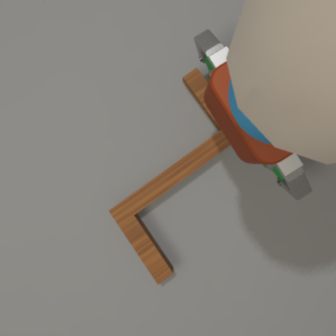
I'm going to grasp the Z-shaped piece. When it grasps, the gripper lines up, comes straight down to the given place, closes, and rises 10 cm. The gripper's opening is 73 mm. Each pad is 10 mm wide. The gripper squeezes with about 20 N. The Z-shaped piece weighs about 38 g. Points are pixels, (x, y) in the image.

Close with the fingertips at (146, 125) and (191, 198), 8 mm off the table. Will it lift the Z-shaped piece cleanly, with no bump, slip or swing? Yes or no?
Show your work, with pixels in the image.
Way in: clear.
The fingers overlap it by 11 mm from their tips.
Width at the pads: 14 mm
Once gripped, the pads press on it head-on.
Weight: about 38 g
Center of mass: (178, 171), 2 mm horizontally from the middle of where it's gripped
The pads can hold that.
Answer: Yes
